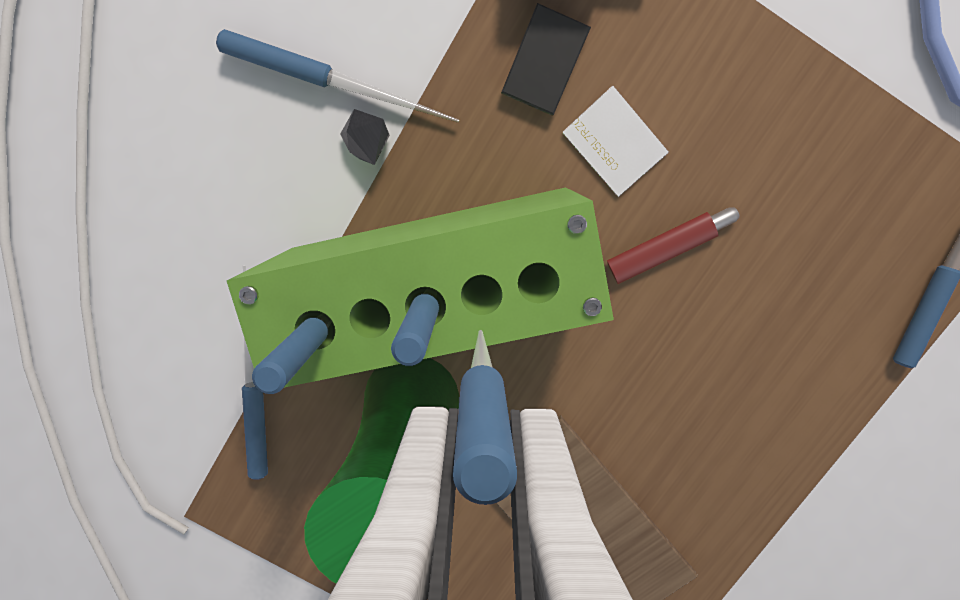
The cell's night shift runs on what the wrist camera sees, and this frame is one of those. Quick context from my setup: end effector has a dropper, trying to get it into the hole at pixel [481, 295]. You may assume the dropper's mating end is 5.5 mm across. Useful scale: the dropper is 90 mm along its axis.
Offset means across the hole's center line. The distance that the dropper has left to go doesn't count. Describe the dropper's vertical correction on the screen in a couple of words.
Move it up

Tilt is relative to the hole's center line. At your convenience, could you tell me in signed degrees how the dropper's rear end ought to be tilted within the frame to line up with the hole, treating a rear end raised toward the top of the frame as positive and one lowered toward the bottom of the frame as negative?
-5°
